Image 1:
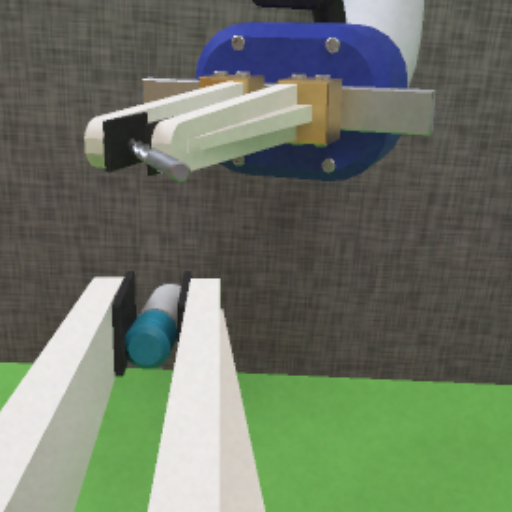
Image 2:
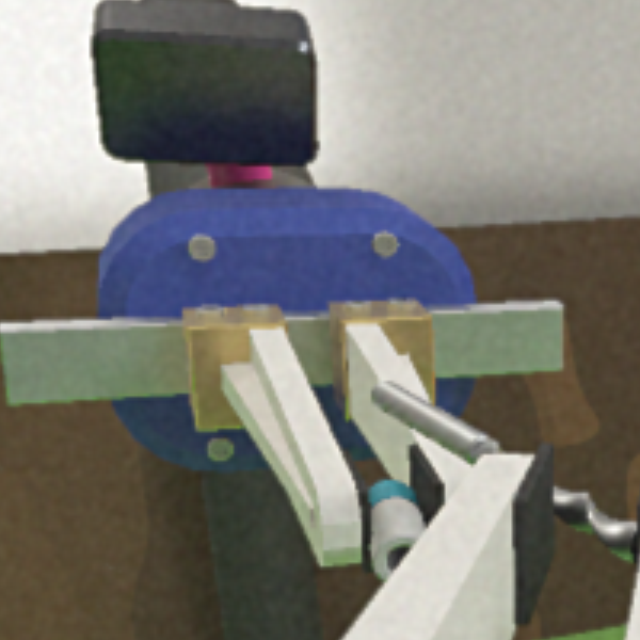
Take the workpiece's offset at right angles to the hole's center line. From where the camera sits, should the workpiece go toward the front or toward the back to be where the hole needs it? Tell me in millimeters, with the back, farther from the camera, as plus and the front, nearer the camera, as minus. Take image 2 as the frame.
+23.6 mm
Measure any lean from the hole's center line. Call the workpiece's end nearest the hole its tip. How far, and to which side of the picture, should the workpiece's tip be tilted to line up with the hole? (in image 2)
20.4° to the right
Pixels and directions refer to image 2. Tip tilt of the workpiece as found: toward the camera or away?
As found, the tip is tilted 5.8° toward the camera.
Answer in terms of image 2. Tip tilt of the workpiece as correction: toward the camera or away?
As correction, the tip should be tilted 5.8° away from the camera.
